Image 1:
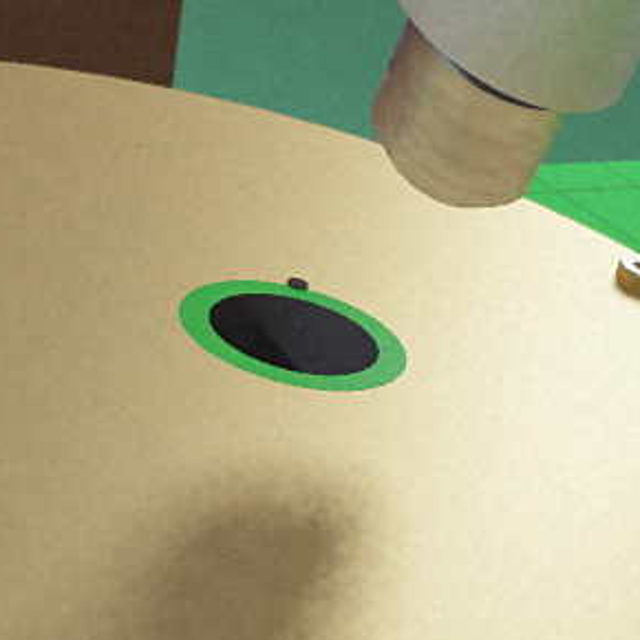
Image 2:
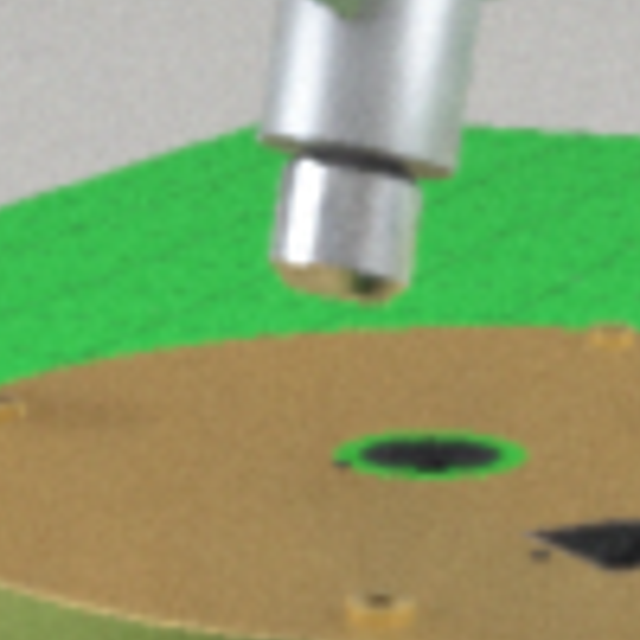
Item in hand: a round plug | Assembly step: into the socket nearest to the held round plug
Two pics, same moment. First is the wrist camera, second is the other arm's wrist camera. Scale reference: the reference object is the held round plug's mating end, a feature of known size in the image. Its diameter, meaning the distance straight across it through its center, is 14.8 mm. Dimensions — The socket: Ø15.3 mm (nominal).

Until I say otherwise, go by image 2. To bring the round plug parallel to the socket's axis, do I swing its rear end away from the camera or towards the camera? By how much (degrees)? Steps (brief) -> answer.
If it were straight, the round plug would be seen about 79° from end-on
It's seen about 95° from end-on
Its rear end leans 95 - 79 = 16° away from the camera, so its leading end points towards the camera
Final answer: Towards, 16°
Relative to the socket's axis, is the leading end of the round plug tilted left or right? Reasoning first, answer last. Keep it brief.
Leading end at (335, 294)
20 mm back along its center line: (365, 98)
If it were straight, that would be at (332, 94)
The difference has a component of 32.0 px right
At about 9.79 px/mm, that's 32.0 / 9.79 = 3.3 mm
Its rear end leans asin(3.3 / 20) = 9° that way, so its leading end points left
Final answer: Left
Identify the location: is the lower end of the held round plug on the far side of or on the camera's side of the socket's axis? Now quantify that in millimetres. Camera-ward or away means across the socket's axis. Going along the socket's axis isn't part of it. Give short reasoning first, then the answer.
Image 2: leading end at (335, 294), socket at (430, 454)
Image 1: leading end at (441, 165), socket at (294, 333)
Let g be the gap along the axis, d the offset away from image 2's camera, and s the offset to the right in image 2
s ≈ -9.8 mm
In image 2 it looks 16.3 mm out along the axis: 0.97 g + 0.24 d = 16.3
In image 1 it looks 9.6 mm across the axis (right is positive): 0.9 d - 0.43 s = 9.6
Solving: g = 15.3 mm, d = 6.0 mm
Final answer: Far side, 6.0 mm
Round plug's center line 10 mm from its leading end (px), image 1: (489, 64)
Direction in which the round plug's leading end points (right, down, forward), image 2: [-0.16, 0.97, 0.16]
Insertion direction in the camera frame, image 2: [-0.01, 0.90, 0.43]
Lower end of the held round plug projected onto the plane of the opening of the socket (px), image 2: (338, 440)
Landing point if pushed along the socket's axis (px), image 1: (402, 331)
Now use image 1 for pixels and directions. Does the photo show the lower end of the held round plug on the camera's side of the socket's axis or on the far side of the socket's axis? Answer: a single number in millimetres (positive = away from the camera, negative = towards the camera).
6.6
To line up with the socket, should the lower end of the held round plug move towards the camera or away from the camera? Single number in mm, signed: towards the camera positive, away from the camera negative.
6.6
